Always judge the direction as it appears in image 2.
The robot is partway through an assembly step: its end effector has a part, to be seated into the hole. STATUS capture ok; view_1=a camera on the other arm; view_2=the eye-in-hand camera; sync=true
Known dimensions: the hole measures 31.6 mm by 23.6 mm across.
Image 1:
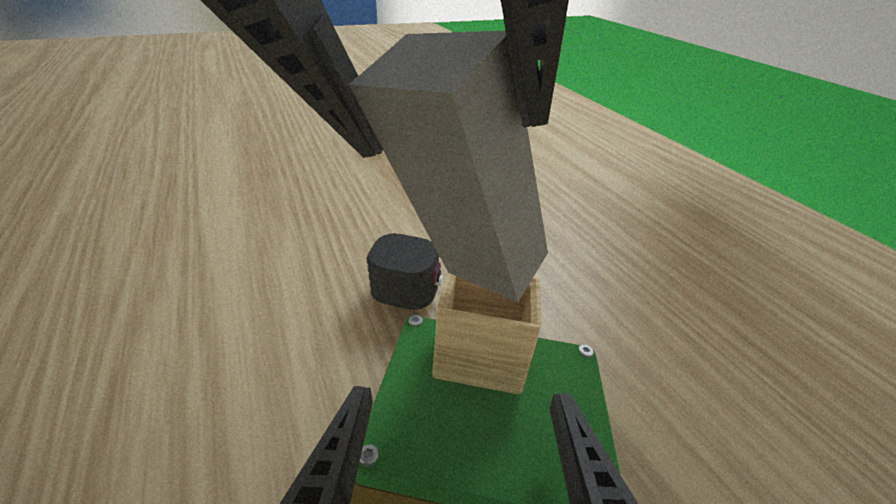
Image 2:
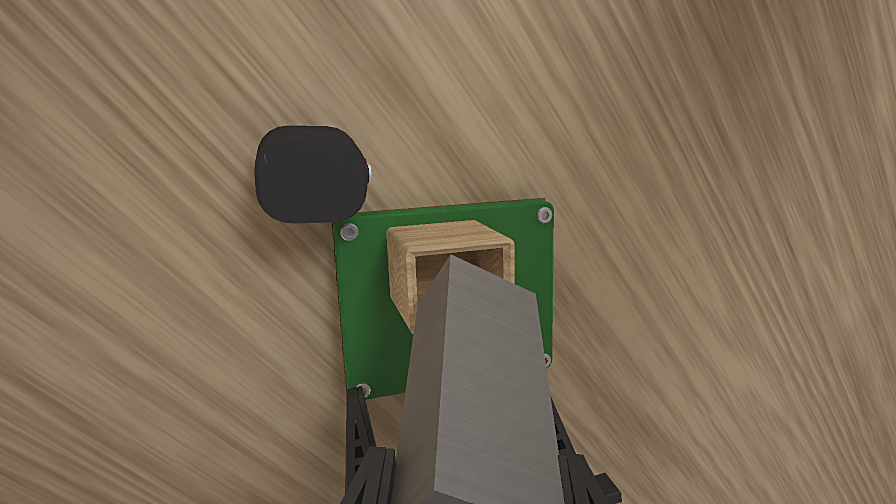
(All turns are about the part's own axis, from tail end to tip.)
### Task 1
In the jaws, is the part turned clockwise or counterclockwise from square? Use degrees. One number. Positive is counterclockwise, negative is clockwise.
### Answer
-28
